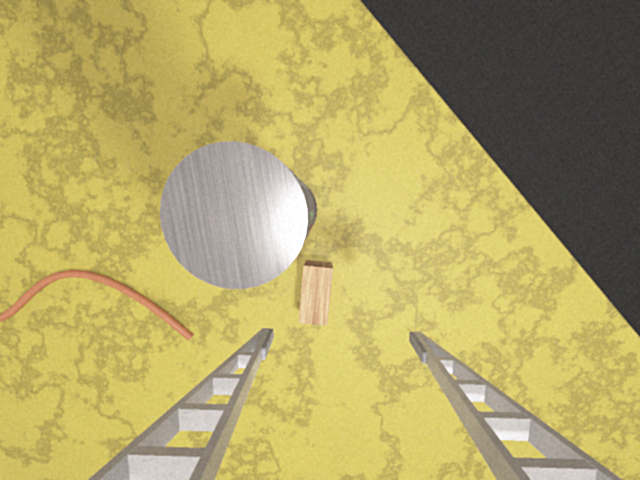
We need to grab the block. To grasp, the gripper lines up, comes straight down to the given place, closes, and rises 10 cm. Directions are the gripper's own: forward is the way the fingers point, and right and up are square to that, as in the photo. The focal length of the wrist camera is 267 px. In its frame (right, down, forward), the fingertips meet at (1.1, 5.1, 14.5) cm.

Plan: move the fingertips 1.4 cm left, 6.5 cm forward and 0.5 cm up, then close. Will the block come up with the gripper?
No

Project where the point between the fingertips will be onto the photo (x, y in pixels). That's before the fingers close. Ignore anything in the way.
(317, 287)

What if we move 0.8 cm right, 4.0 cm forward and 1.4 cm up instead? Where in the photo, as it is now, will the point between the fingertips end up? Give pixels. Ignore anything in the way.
(350, 287)
